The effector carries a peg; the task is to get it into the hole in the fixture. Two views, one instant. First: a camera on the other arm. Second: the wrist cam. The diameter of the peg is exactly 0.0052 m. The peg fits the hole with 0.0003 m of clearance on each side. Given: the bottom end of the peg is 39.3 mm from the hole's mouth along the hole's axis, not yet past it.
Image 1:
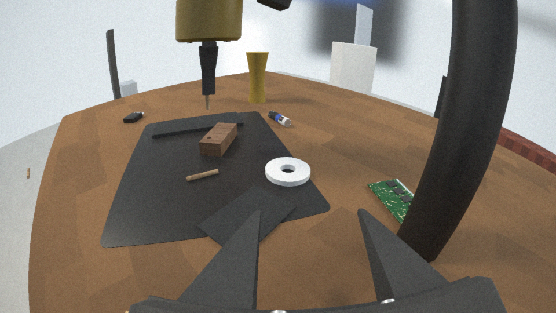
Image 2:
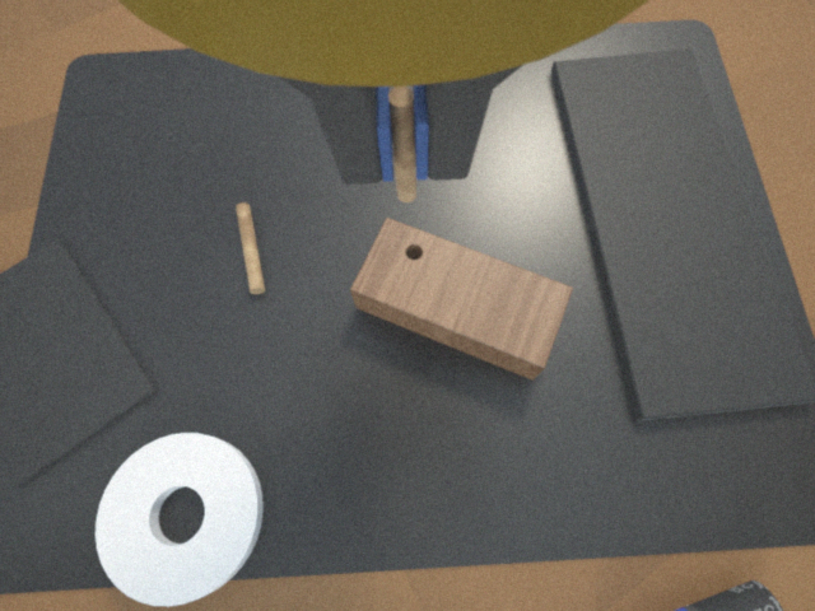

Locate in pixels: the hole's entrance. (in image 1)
(209, 137)
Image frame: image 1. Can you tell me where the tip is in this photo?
(207, 108)
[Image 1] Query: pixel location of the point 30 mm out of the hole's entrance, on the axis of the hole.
(207, 115)
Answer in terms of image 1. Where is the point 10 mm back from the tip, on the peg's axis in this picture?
(207, 101)
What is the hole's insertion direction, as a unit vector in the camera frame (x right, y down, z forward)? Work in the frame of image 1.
[-0.03, 0.87, 0.50]
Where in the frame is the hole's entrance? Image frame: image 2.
(414, 252)
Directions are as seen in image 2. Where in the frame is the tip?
(406, 194)
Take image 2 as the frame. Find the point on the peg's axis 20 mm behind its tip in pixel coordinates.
(404, 147)
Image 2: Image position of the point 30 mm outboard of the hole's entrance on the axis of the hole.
(413, 206)
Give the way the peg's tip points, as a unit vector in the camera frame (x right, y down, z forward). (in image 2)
[0.03, 0.34, 0.94]
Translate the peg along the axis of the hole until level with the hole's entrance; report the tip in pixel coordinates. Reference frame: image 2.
(409, 257)
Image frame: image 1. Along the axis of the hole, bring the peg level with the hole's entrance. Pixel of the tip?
(210, 137)
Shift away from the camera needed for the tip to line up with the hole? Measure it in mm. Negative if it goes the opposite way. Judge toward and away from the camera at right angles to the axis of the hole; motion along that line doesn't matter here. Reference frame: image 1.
1.6
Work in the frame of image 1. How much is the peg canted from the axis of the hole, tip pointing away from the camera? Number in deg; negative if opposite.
0.5
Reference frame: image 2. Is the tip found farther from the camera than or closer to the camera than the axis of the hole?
Closer
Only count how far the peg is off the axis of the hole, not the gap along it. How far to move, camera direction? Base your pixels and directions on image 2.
1.8 mm away from the camera.
